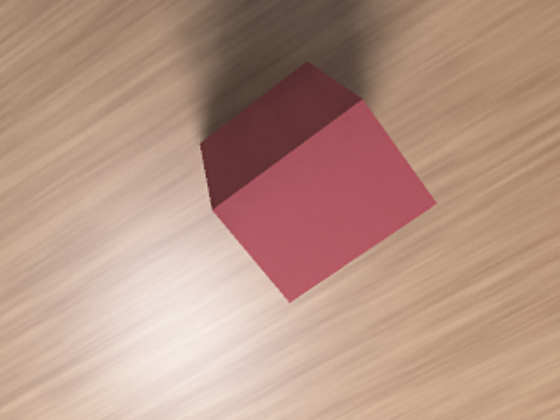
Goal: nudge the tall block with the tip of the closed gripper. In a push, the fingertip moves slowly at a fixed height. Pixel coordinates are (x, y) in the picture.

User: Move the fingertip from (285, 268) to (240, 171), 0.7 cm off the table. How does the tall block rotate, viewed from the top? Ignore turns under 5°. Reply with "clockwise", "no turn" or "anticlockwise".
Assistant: clockwise
